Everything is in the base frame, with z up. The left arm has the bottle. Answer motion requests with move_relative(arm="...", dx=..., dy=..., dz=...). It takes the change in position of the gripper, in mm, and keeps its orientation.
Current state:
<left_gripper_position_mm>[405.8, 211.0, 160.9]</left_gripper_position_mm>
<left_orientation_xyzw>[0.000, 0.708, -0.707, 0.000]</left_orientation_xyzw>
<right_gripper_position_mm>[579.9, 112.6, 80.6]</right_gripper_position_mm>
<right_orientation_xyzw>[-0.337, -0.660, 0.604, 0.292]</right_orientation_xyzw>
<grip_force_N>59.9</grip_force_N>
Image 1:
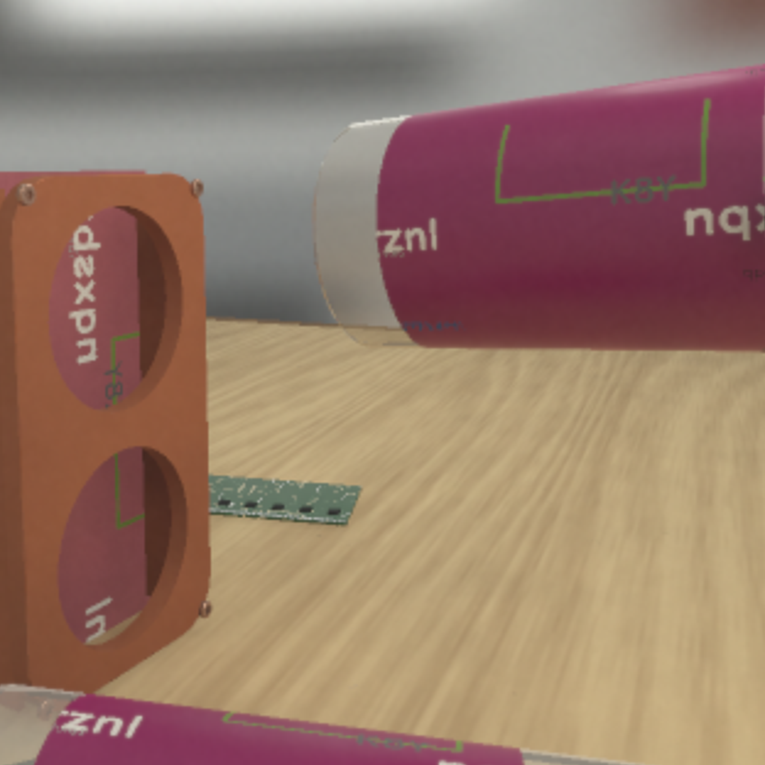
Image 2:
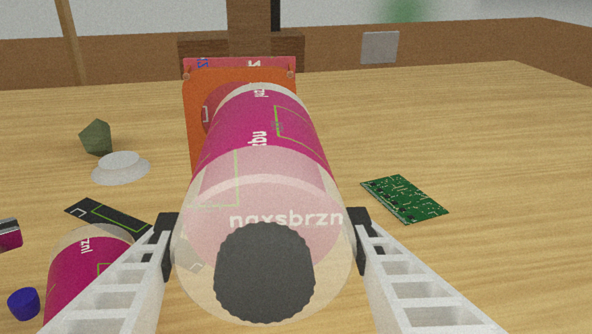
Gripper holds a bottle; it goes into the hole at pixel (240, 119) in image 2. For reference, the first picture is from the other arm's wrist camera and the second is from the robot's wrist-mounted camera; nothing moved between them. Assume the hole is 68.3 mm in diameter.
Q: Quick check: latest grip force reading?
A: 59.9 N

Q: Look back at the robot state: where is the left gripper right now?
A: [405.8, 211.0, 160.9]

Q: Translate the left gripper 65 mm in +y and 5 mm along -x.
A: move_relative(arm="left", dx=-5.0, dy=65.0, dz=0.0)
